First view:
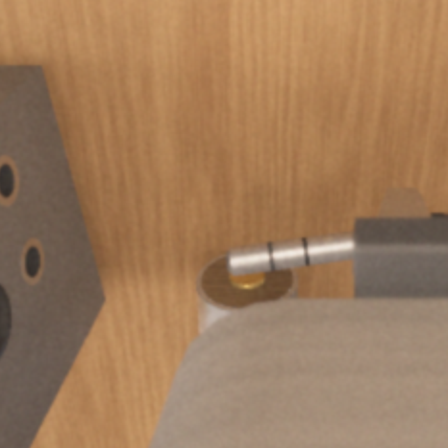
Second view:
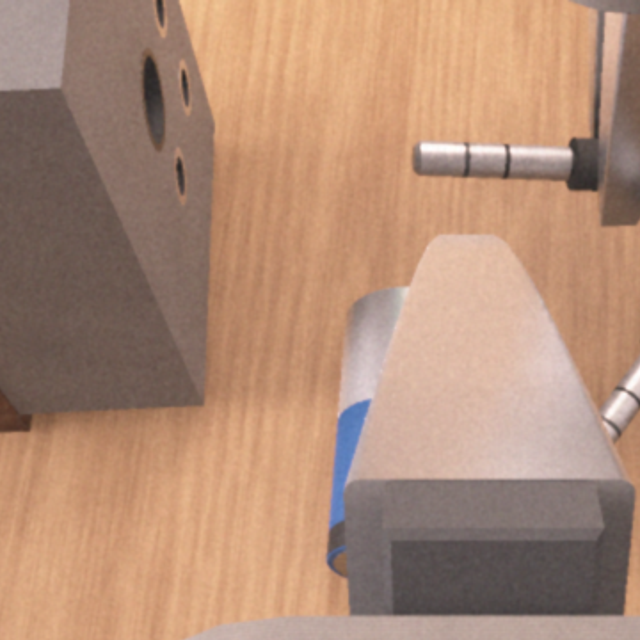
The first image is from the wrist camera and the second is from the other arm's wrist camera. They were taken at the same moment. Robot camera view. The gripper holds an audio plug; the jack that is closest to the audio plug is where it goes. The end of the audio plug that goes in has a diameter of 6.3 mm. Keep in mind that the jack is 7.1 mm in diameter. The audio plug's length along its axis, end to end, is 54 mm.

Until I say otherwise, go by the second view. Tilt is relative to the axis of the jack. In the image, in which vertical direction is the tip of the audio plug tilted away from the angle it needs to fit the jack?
Up

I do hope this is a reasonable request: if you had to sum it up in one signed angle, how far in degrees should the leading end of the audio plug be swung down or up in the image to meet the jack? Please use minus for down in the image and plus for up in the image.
-5°

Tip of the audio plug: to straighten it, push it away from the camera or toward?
Away

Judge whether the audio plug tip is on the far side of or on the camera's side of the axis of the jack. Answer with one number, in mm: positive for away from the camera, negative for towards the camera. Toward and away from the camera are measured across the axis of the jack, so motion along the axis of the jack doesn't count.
-0.5

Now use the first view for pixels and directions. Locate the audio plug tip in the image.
[227, 261]

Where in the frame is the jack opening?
[32, 261]

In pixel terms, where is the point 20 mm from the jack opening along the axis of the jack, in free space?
[124, 261]

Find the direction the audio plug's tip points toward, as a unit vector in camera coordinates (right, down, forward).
[-0.98, 0.13, -0.13]

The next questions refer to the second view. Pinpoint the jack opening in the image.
[180, 176]

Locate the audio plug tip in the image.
[413, 158]

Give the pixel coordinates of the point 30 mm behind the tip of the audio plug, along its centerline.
[571, 164]

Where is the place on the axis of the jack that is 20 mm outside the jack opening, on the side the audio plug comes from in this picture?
[289, 171]

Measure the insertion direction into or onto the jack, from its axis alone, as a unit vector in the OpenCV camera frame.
[-1.00, 0.05, 0.00]

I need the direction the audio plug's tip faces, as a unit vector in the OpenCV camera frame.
[-0.98, 0.01, -0.18]

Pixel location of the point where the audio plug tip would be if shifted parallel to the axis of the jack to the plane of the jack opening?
[179, 168]

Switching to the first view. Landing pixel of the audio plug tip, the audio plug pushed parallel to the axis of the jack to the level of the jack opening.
[29, 262]
